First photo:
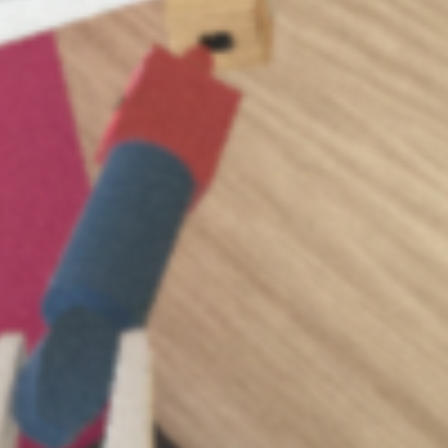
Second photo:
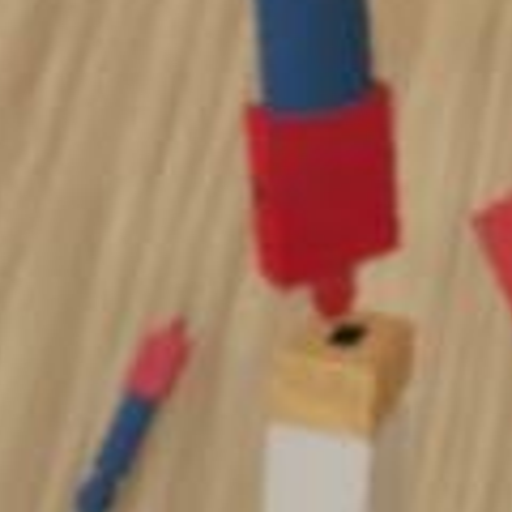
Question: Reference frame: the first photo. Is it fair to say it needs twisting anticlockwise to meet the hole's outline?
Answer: Yes
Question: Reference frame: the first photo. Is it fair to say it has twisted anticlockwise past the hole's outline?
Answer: No
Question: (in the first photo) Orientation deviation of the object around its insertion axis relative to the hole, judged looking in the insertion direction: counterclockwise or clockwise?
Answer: clockwise
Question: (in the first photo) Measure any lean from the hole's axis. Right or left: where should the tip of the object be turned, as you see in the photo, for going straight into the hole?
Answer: left
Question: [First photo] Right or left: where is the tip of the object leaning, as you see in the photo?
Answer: right
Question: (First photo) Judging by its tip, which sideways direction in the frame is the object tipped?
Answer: Right
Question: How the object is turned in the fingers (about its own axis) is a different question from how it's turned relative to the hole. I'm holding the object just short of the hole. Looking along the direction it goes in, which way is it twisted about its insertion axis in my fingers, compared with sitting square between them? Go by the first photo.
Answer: Clockwise
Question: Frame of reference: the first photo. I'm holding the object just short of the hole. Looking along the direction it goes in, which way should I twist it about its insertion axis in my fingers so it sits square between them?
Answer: Counterclockwise
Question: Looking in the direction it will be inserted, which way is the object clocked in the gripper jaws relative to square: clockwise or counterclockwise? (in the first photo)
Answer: Clockwise
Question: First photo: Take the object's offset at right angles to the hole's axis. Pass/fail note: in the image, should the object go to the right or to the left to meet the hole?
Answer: To the right
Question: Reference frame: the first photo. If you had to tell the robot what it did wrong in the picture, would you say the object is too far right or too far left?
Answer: I'd say it's too far left.
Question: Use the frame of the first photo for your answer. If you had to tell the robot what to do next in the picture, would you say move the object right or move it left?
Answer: I'd say move it right.
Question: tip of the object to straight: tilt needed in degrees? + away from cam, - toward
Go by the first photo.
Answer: -3°
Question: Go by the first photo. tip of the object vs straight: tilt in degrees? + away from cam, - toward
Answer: +3°
